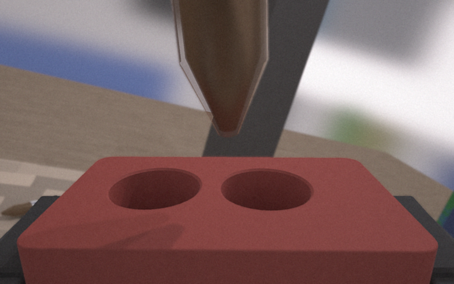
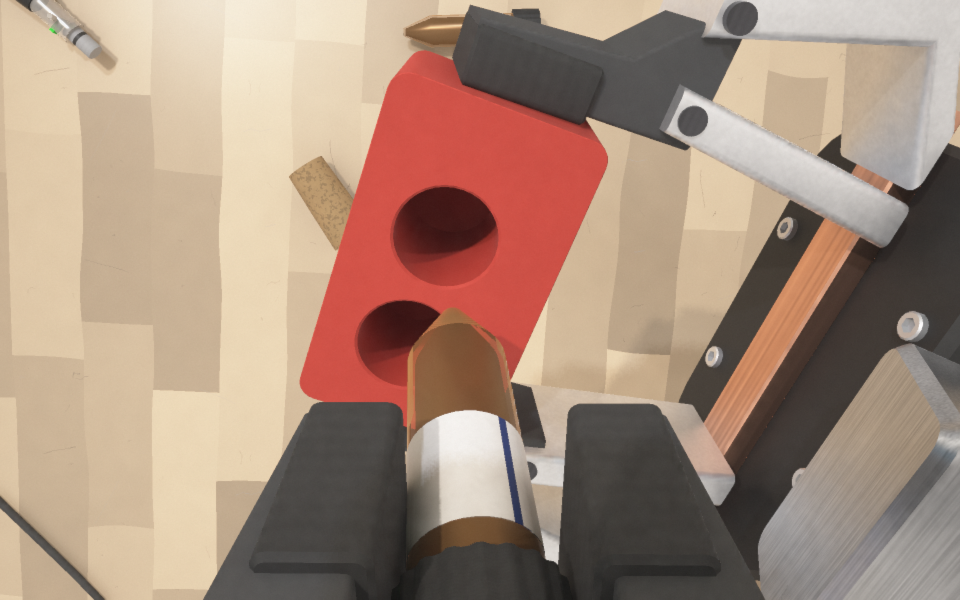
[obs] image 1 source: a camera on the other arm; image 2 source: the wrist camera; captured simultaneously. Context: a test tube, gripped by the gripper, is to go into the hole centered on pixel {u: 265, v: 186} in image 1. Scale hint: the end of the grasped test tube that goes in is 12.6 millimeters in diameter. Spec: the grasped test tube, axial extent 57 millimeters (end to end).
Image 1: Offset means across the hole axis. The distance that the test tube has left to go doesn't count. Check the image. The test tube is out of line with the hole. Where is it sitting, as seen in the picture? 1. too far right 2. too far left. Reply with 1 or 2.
2
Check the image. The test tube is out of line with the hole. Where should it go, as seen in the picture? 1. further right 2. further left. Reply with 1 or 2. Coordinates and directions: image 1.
1
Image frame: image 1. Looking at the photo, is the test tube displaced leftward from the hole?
Yes
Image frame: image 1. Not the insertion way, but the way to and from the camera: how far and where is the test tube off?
4 mm too close to the camera
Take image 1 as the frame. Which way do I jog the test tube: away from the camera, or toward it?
away
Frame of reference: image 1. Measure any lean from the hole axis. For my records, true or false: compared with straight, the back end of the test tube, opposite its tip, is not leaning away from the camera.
True
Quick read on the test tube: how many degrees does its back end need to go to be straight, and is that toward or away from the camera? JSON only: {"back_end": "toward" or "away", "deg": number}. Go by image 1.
{"back_end": "away", "deg": 7.2}
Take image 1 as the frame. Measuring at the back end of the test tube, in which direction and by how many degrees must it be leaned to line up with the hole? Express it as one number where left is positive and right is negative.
-3.2°
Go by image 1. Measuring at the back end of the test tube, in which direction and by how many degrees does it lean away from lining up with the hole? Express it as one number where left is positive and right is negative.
+3.2°
